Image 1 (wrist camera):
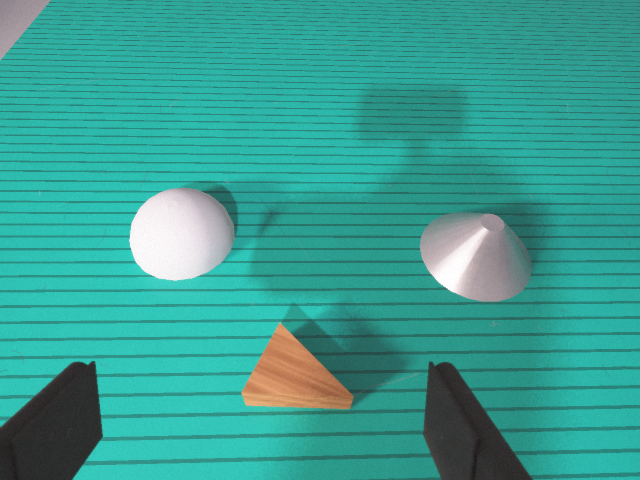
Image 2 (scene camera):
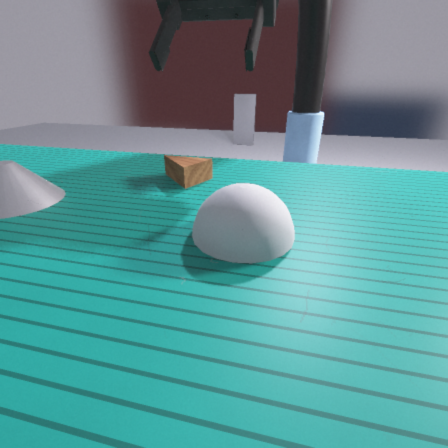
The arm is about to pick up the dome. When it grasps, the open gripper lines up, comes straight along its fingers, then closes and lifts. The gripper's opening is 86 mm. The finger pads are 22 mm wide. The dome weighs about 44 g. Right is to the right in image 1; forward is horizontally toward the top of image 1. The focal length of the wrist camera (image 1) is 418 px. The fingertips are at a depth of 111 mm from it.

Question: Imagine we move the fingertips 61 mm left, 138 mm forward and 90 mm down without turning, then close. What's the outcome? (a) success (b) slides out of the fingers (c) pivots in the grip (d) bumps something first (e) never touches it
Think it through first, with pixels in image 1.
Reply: Open fingertips: [126, 218] and [264, 220]
Their height above the table: 16 mm
Way in: clear.
The fingers overlap it by 24 mm from their tips.
Width at the pads: 61 mm
Once gripped, the pads press on it about 15° from head-on.
Weight: about 44 g
Center of mass: [180, 226]
The pads can hold that.
Answer: a

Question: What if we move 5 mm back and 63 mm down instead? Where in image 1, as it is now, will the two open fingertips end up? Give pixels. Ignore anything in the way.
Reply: [159, 467] and [388, 465]

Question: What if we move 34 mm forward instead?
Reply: [135, 286] and [408, 288]

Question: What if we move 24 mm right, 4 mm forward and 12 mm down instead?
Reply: [201, 400] and [492, 399]

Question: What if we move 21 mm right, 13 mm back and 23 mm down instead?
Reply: [188, 471] and [484, 468]
